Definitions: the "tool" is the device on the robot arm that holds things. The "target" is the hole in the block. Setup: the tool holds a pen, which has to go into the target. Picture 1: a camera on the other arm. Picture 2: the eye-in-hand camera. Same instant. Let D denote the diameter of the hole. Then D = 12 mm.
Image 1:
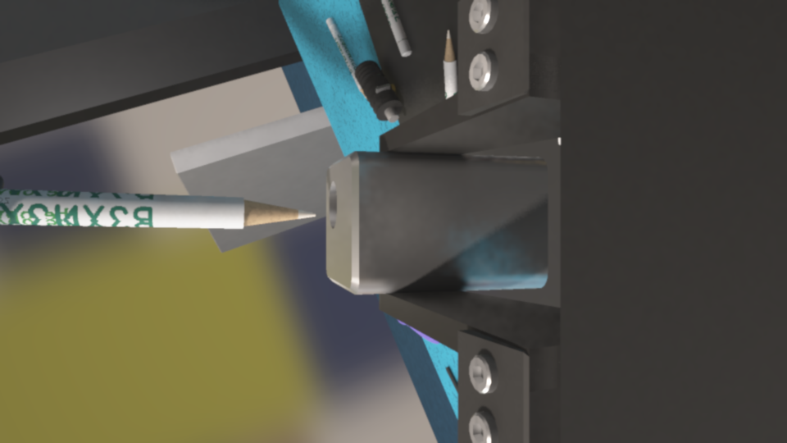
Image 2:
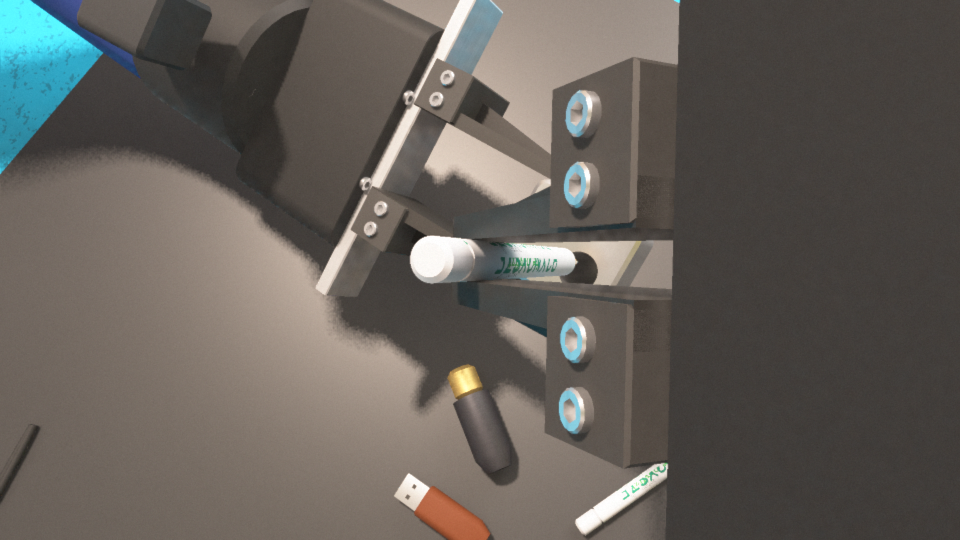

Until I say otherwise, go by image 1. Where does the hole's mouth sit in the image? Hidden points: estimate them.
[332, 205]
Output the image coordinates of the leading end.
[315, 214]
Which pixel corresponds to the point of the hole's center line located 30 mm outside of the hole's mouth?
[208, 204]
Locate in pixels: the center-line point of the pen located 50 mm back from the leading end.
[91, 209]
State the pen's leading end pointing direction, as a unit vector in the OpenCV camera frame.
[0.95, 0.02, 0.31]
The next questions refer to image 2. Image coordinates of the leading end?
[576, 262]
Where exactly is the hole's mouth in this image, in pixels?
[578, 271]
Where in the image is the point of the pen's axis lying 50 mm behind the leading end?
[527, 261]
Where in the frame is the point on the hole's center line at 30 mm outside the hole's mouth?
[557, 272]
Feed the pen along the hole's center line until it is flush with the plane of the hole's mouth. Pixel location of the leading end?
[578, 262]
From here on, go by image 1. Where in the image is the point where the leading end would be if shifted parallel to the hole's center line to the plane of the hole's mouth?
[333, 214]
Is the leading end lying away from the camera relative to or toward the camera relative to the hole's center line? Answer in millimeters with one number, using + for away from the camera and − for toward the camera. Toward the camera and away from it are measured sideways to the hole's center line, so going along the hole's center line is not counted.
-1.2
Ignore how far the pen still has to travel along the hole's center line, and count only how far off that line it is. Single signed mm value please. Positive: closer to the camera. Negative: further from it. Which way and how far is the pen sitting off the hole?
1.2
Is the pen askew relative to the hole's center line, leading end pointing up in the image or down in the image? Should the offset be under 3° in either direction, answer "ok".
ok
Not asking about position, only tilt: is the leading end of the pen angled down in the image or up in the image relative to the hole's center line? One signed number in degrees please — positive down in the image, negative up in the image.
+1
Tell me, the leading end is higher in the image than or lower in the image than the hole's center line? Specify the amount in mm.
Lower, 2.4 mm
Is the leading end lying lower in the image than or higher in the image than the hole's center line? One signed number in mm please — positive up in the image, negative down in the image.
-2.4
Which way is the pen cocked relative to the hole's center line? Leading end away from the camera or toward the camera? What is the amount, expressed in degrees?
Away, 2°
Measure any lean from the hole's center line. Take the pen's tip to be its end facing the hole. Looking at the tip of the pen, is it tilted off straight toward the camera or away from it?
Away
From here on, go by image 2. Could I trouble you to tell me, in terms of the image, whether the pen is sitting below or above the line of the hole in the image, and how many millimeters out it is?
Above, 2.7 mm
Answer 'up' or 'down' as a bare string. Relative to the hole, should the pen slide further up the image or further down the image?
down
